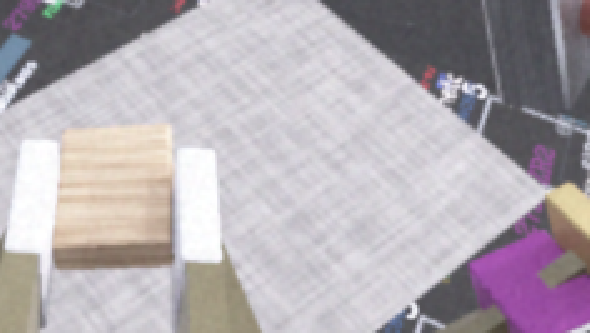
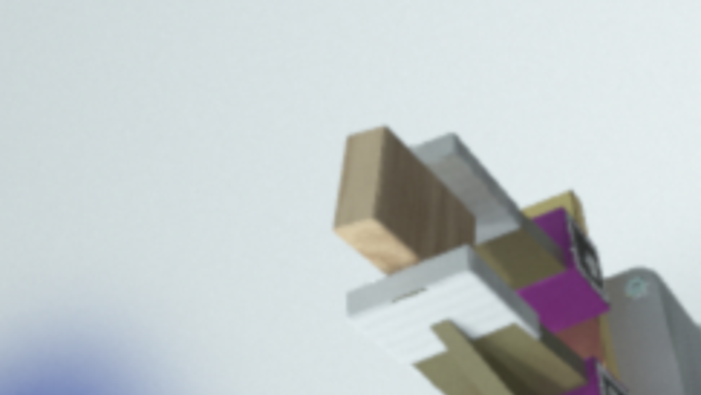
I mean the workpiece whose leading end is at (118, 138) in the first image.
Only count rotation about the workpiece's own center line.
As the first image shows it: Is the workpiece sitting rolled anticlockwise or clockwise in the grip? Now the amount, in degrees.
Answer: 8° anticlockwise
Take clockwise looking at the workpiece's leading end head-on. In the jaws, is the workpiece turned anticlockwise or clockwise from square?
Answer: Clockwise
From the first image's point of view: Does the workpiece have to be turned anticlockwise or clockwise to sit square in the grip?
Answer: Clockwise
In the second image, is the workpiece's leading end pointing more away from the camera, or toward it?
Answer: Toward
